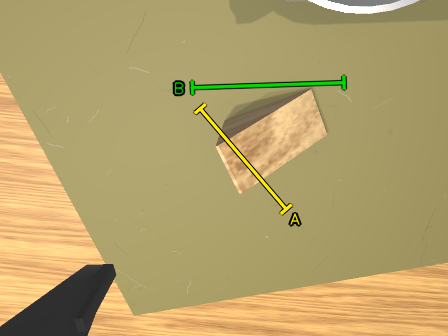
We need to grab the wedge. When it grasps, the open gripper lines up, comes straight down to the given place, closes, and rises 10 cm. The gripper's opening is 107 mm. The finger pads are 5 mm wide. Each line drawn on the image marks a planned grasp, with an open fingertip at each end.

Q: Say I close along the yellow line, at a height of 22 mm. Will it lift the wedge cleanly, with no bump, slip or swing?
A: Yes.
